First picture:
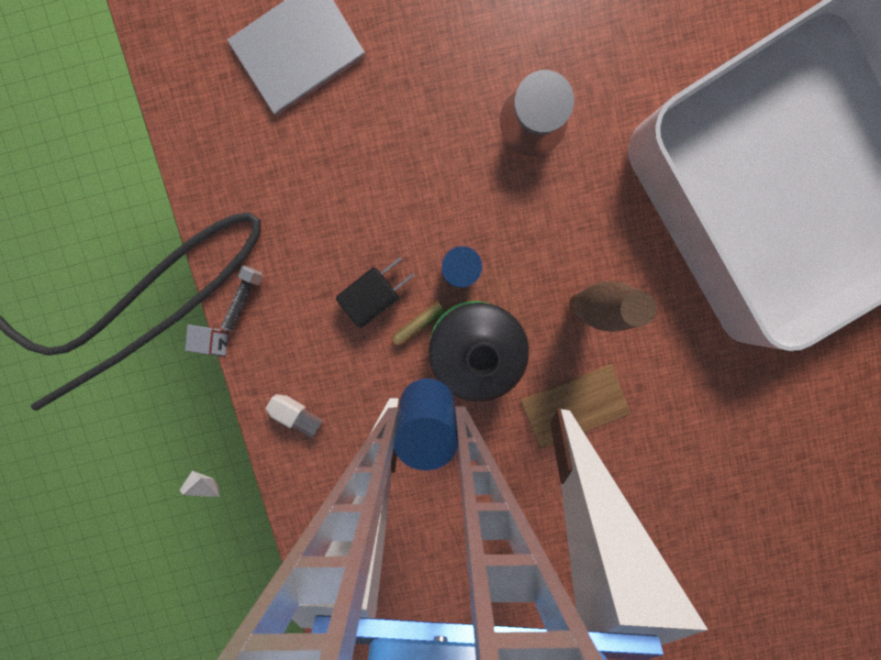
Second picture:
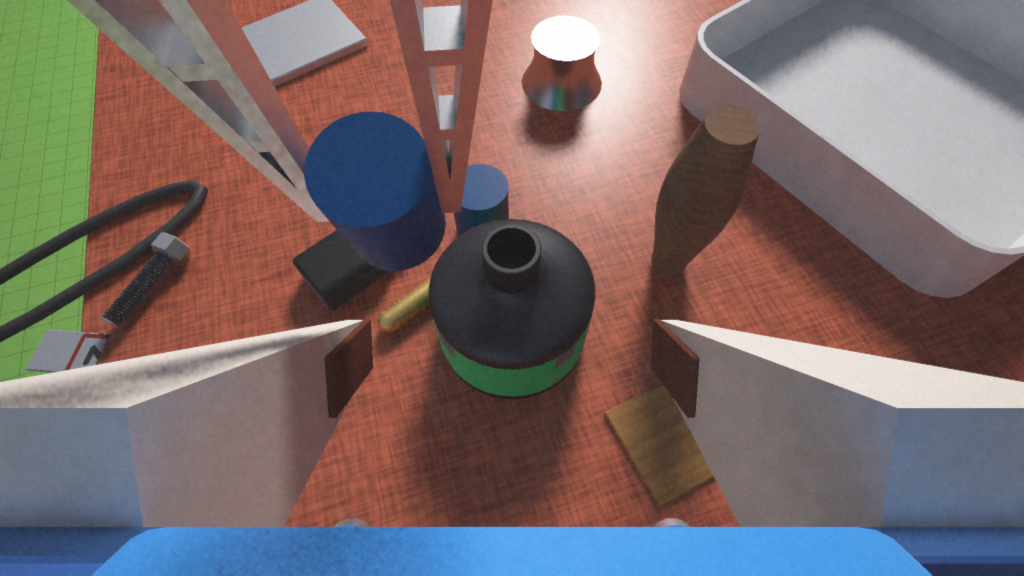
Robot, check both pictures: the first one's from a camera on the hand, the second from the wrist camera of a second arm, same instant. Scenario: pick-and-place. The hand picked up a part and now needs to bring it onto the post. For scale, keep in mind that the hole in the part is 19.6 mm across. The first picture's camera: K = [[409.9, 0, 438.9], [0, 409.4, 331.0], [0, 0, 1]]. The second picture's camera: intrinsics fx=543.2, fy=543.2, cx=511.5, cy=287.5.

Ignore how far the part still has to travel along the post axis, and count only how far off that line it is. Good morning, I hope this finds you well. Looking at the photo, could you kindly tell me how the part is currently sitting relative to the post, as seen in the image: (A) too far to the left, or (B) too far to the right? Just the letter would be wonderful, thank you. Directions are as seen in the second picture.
A
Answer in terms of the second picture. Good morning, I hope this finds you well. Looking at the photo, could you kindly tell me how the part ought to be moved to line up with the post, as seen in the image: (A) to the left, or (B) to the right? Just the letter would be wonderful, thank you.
B
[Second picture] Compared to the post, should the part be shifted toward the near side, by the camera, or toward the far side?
Toward the far side, 10.0 mm.
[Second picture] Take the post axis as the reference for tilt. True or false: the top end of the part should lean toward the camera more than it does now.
False
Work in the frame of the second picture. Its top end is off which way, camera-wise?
Toward the camera.
